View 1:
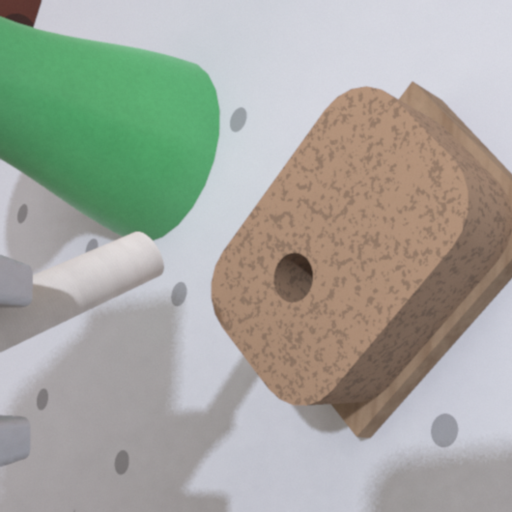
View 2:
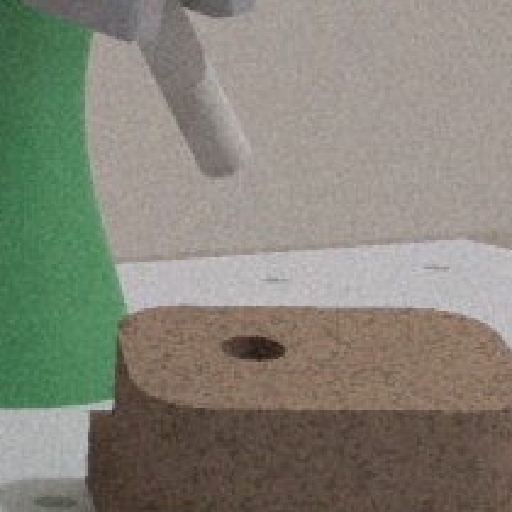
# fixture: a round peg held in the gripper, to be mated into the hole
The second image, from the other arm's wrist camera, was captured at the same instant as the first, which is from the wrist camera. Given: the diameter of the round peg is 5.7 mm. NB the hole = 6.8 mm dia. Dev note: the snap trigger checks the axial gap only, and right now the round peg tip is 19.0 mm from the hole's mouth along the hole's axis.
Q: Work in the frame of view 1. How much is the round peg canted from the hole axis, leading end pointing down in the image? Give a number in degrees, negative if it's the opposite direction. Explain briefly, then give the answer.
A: Leading end at (147, 254)
10 mm back along its center line: (70, 289)
If it were straight, that would be at (69, 241)
The difference has a component of 47.2 px down in the image
At about 9.29 px/mm, that's 47.2 / 9.29 = 5.1 mm
Its back end leans asin(5.1 / 10) = 31° that way, so its leading end points up in the image
Final answer: -31
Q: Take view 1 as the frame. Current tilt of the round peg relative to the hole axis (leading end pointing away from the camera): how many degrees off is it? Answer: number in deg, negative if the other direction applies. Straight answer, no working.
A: -6
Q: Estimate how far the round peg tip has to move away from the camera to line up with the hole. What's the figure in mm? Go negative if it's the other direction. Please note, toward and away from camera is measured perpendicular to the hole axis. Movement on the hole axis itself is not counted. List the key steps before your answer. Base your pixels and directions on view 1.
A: View 1: leading end at (147, 254), hole at (293, 277)
View 2: leading end at (225, 159), hole at (253, 348)
Let g be the gap along the axis, d the offset away from view 1's camera, and s the offset downward in view 1
s ≈ 0.1 mm
In view 1 it looks 16.8 mm out along the axis: 0.65 g + 0.76 d = 16.8
In view 2 it looks 19.1 mm out along the axis: 0.93 g + 0.26 d - 0.27 s = 19.1
Solving: g = 18.9 mm, d = 5.9 mm
Final answer: -5.9
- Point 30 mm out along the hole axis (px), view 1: (98, 245)
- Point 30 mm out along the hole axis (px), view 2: (276, 69)
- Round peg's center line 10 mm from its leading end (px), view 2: (189, 84)
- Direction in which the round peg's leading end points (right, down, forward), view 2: [0.43, 0.72, 0.54]
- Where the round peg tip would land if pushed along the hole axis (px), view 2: (213, 330)
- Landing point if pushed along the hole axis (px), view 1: (260, 272)
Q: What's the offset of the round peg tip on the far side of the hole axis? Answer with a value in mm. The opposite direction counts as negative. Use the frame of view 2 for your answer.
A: 4.1
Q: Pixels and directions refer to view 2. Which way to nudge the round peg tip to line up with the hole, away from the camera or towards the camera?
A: Towards
